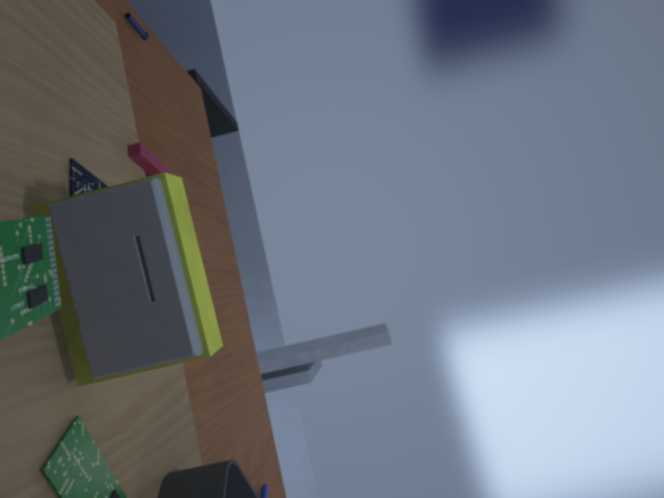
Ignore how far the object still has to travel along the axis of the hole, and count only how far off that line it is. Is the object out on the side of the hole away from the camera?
Yes
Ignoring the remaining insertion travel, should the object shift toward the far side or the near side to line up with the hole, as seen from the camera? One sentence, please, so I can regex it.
It should shift toward the near side.
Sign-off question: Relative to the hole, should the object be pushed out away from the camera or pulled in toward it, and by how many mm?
In toward the camera, 0.8 mm
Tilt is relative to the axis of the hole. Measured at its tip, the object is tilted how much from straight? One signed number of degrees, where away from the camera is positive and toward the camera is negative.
+7°
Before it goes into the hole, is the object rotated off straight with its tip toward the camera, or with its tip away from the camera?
It's rotated with its tip away from the camera.
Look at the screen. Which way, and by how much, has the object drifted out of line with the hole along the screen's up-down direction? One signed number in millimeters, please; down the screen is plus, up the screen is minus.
-7.4 mm
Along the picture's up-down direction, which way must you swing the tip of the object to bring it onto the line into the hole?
Downward
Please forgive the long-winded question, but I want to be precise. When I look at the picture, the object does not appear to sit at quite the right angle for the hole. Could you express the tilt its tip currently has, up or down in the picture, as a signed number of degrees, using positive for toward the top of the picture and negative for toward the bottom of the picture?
+7°
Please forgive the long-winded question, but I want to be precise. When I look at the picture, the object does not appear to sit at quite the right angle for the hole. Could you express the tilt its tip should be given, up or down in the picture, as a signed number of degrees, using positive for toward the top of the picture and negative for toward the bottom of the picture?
-7°
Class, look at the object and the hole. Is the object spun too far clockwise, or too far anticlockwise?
clockwise
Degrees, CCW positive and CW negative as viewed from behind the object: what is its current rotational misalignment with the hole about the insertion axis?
-12°
